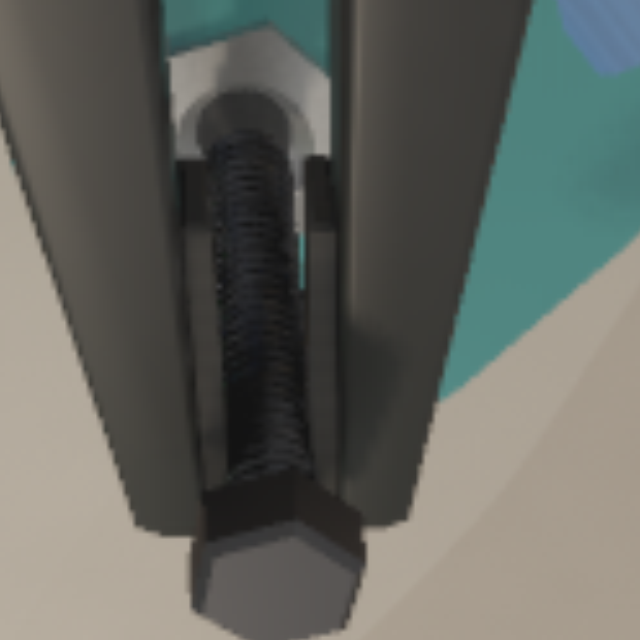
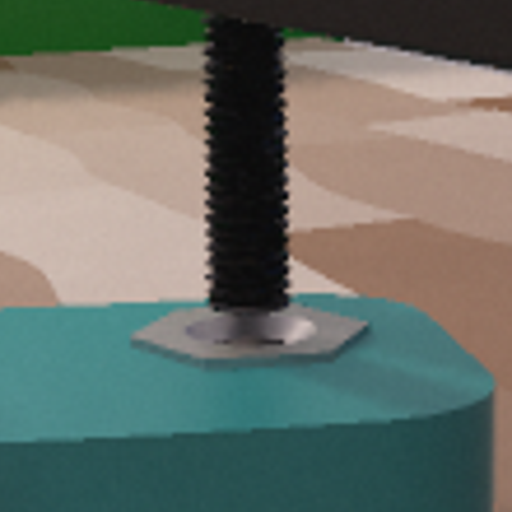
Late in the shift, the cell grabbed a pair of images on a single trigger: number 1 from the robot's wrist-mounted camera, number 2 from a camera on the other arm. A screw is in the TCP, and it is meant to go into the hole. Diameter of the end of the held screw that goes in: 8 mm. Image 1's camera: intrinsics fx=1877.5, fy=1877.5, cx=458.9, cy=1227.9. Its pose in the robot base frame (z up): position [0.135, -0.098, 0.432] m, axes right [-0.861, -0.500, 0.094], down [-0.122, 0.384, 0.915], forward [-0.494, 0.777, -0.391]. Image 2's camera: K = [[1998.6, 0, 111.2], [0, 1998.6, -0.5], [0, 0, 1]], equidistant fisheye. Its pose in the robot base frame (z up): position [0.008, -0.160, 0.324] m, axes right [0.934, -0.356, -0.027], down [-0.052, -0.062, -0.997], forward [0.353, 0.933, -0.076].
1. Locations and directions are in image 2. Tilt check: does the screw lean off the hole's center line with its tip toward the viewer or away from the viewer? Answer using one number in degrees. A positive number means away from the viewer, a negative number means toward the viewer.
0
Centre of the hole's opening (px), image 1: (245, 149)
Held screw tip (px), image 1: (247, 168)
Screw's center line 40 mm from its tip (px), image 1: (273, 522)
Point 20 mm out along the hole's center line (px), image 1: (257, 315)
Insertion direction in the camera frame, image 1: [-0.09, -0.92, 0.39]
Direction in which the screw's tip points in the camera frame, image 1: [-0.09, -0.92, 0.39]
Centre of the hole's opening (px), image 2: (250, 329)
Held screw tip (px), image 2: (248, 305)
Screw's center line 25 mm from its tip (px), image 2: (243, 33)
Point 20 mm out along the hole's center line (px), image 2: (247, 113)
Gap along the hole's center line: 2 mm
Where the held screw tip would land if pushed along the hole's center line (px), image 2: (249, 329)
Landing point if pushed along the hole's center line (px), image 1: (246, 150)
